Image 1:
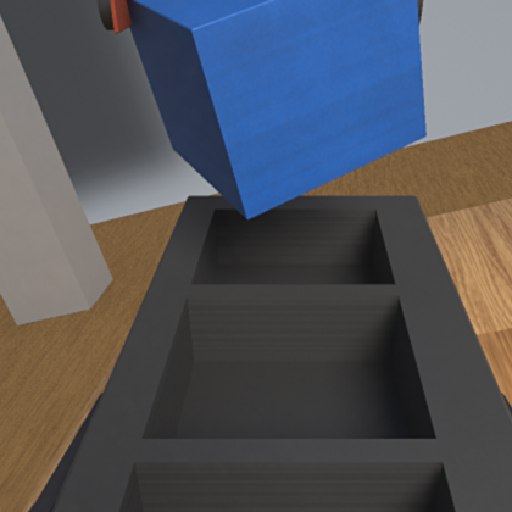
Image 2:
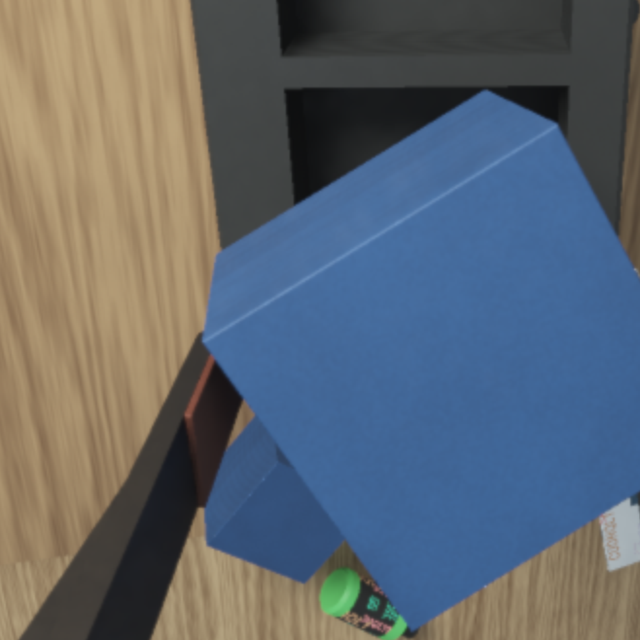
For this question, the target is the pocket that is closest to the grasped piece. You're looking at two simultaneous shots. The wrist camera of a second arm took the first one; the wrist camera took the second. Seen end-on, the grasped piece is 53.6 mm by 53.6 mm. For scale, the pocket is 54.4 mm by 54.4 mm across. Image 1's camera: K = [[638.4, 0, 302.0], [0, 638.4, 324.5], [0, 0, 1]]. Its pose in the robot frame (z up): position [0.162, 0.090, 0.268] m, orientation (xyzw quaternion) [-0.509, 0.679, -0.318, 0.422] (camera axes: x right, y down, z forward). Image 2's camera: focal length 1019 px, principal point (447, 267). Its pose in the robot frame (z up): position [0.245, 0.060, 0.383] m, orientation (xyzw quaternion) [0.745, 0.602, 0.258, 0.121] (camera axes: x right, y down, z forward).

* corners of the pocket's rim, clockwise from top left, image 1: (214, 208), (375, 208), (395, 284), (190, 284)
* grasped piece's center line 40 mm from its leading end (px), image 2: (474, 381)
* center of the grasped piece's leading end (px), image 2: (429, 297)
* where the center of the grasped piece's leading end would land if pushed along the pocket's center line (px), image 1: (292, 238)
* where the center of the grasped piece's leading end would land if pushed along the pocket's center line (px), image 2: (433, 231)
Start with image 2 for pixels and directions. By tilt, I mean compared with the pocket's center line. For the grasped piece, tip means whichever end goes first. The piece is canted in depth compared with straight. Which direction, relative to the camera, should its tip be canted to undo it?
Toward the camera
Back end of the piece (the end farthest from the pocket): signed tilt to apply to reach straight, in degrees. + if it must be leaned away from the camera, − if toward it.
11°
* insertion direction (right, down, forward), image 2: [0.01, -0.44, 0.90]
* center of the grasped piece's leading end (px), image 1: (291, 143)
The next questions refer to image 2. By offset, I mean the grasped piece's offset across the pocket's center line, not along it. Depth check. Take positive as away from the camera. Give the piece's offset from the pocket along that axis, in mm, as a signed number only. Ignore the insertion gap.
+3
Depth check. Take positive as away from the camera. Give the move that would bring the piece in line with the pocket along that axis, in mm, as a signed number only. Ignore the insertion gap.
-3
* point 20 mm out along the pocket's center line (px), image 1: (293, 177)
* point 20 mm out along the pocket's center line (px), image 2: (426, 261)
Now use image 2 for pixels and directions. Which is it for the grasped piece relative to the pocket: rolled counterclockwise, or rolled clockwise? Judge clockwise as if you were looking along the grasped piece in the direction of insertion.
counterclockwise
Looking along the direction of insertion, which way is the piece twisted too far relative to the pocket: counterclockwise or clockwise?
counterclockwise
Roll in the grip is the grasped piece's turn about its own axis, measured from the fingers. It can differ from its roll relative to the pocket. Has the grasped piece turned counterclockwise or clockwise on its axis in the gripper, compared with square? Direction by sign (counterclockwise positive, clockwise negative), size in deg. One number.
29
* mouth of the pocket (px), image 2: (429, 218)
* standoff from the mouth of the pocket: 29 mm
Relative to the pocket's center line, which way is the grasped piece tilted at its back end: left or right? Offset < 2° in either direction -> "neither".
right
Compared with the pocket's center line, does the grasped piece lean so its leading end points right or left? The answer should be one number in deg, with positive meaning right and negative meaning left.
-10
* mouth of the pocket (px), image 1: (294, 242)
